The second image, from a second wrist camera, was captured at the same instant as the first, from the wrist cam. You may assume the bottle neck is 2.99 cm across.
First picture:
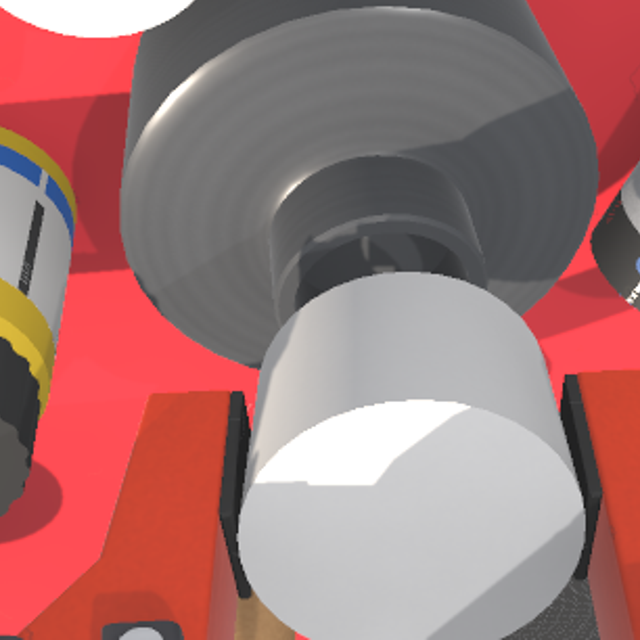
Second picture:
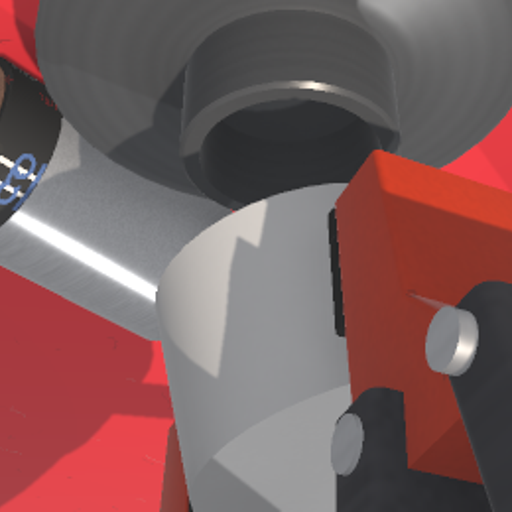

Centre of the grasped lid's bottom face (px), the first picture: (403, 393)
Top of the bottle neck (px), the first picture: (383, 300)
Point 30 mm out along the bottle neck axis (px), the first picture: (420, 486)
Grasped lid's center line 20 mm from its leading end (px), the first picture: (411, 515)
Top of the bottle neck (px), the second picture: (291, 158)
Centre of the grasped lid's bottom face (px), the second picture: (300, 273)
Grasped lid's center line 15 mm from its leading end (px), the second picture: (334, 386)
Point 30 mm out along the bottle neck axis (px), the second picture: (295, 369)
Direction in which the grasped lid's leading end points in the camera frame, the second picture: [-0.27, -0.69, 0.67]
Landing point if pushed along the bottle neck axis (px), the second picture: (297, 161)
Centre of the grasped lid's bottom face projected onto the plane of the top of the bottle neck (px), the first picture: (383, 295)
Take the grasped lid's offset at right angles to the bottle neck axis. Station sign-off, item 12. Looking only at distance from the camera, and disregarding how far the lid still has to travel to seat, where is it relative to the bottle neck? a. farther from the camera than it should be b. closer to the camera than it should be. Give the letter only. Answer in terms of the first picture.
b
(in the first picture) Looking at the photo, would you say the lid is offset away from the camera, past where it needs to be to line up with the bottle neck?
No
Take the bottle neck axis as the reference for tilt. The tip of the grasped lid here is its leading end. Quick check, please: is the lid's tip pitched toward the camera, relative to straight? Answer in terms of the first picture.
No
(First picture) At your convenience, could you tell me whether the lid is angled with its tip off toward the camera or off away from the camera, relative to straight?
Away
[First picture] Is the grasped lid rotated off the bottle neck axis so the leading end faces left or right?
Right
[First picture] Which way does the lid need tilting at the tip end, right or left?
Left
